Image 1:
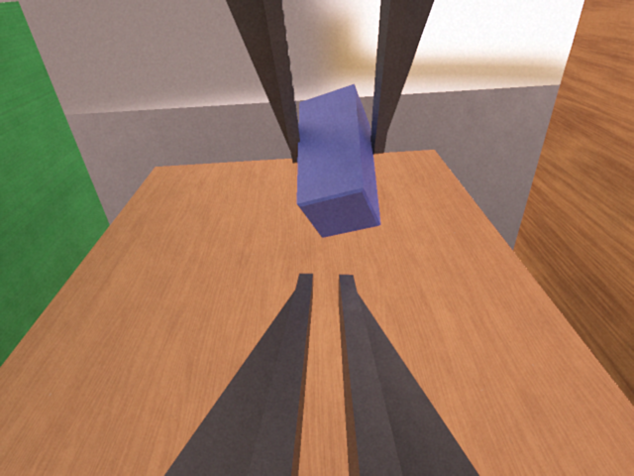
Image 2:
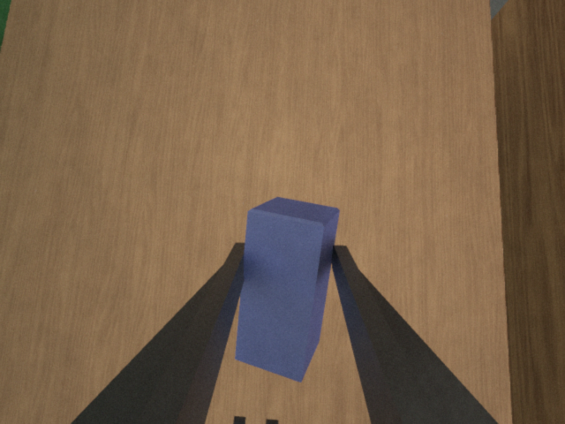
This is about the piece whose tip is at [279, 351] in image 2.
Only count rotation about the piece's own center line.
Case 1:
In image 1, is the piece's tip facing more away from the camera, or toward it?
toward

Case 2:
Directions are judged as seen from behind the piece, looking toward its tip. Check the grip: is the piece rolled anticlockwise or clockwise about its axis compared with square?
clockwise

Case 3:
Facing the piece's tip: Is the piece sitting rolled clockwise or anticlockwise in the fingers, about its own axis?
anticlockwise
